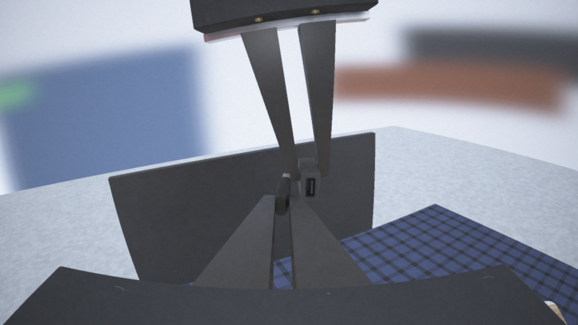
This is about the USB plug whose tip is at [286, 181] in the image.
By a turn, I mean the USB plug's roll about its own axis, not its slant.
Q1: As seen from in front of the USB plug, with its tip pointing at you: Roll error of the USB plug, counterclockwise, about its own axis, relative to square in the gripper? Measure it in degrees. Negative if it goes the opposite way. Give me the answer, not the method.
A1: 0.0
